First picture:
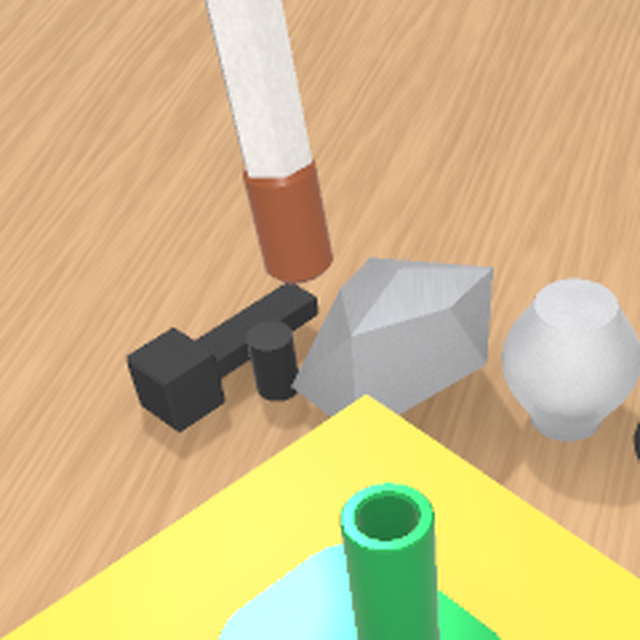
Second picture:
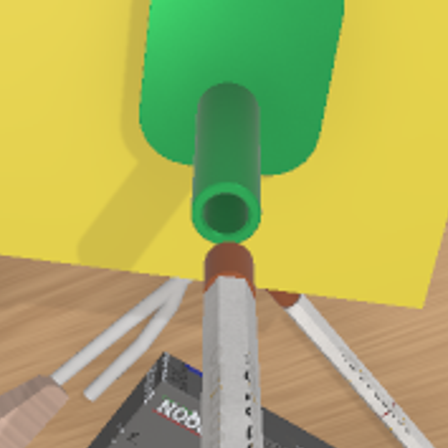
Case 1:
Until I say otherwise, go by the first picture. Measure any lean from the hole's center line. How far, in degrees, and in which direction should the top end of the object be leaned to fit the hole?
4° to the right
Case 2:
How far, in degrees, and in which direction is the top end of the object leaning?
4° to the left
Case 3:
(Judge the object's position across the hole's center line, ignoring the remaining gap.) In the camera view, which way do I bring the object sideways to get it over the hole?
To the right
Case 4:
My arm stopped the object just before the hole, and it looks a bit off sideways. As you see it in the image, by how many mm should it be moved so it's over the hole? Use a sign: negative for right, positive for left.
-8 mm
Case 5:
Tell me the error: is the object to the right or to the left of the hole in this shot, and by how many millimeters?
To the left, 8 millimeters
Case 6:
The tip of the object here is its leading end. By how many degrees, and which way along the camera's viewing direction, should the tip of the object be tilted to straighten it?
5° away from the camera
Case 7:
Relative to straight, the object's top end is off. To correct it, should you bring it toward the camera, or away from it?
toward
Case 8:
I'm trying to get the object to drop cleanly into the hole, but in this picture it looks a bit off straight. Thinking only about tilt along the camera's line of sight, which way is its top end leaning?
Away from the camera
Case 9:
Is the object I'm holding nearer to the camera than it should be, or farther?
It's farther than it should be.
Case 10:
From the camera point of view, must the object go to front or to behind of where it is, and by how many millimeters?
To front, 9 mm
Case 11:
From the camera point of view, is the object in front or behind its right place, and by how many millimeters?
Behind, 9 mm
